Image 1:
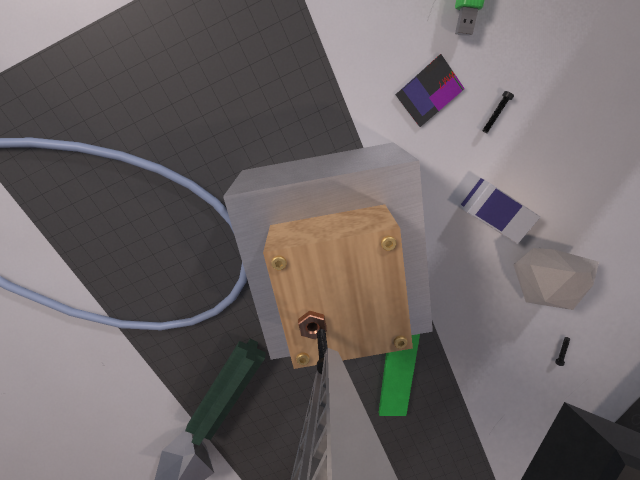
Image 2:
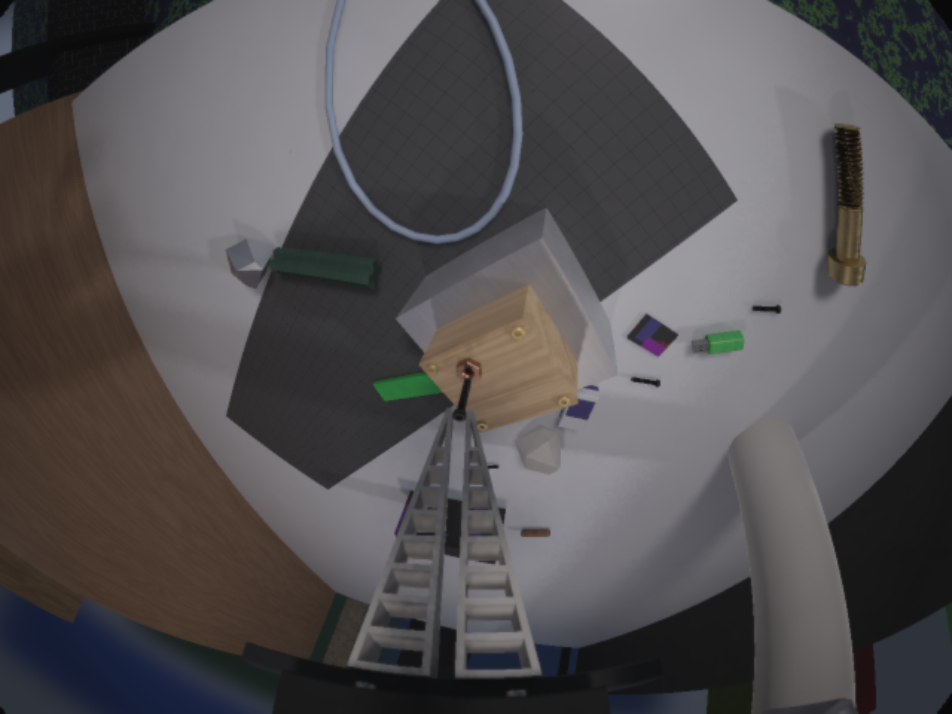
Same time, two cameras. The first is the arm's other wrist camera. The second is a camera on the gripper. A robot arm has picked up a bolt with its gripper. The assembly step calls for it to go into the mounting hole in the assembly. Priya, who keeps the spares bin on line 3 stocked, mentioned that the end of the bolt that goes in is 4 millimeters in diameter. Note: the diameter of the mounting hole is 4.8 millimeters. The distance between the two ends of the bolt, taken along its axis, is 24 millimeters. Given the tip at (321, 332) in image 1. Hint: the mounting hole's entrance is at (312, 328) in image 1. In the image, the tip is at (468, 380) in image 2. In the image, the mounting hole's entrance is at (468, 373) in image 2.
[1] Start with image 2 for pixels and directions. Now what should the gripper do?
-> Swing the bolt's back end 4° left, pivoting on its tip. Shift the bolt 1.1 mm left and 3.9 mm closer to the camera. Then slide it straight in.
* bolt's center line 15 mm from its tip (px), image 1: (323, 353)
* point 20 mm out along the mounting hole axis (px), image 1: (313, 358)
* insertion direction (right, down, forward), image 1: [-0.05, -0.38, 0.92]
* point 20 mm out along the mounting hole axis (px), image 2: (458, 402)
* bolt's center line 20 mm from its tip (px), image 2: (460, 410)
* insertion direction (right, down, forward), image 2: [0.22, -0.63, 0.75]
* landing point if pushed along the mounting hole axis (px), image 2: (468, 379)
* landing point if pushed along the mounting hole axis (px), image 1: (321, 330)

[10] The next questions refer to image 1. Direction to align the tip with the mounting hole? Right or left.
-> left

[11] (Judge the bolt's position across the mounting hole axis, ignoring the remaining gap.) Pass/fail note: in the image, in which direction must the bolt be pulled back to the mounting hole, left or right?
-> Left
